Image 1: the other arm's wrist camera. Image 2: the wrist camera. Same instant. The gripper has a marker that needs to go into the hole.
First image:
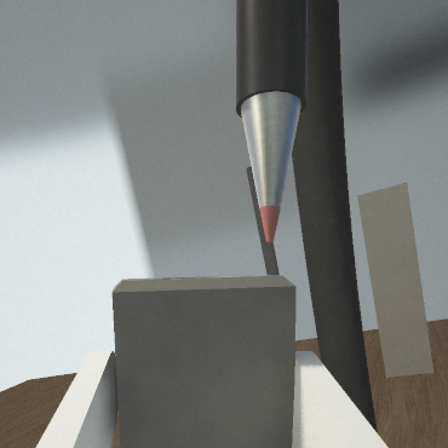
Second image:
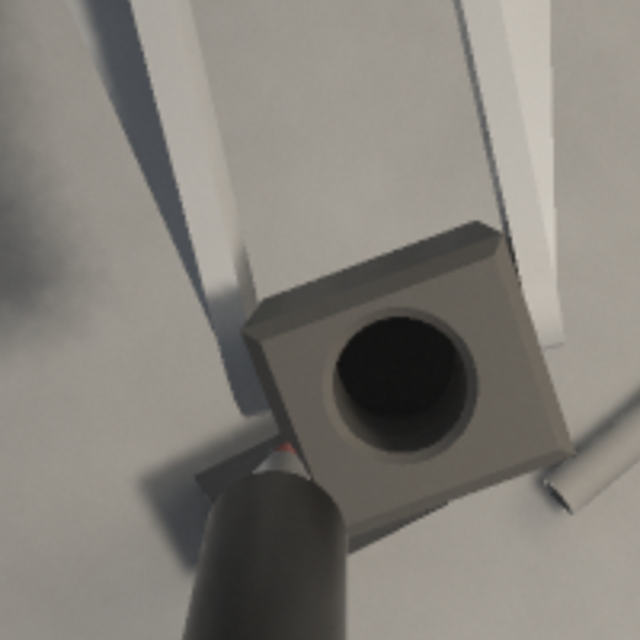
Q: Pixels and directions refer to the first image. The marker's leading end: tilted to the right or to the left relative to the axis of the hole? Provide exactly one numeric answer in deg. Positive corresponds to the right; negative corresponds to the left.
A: -1

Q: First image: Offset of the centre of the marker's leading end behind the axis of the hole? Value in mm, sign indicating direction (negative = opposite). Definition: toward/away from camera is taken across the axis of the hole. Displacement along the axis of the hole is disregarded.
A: 5.2

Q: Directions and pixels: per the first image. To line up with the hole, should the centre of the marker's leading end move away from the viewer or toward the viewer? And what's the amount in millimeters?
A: Toward, 5.2 mm

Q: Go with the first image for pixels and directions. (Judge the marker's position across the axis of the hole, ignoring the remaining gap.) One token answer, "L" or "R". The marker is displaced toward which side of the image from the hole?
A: R

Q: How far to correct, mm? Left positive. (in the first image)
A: 16.4 mm

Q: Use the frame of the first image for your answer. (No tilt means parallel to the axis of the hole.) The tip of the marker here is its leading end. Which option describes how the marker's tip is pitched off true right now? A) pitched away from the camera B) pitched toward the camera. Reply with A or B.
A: B

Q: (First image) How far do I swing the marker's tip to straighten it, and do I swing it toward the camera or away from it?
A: 9°, away from the camera
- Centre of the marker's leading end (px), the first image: (269, 241)
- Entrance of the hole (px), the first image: (199, 277)
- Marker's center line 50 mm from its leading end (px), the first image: (271, 26)
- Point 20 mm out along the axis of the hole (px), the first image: (197, 187)
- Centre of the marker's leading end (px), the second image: (285, 448)
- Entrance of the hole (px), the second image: (400, 387)
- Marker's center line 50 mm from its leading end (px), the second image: (269, 603)
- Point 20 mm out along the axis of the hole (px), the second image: (404, 408)
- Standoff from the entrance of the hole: 7.7 mm
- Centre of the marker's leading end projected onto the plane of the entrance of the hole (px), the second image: (287, 438)
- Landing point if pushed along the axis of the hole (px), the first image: (269, 275)

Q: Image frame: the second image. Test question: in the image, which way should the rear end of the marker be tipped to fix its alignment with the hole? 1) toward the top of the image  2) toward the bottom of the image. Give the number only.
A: 1

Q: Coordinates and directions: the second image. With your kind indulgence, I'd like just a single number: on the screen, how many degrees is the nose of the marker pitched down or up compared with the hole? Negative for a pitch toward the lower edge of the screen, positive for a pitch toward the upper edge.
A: +9°
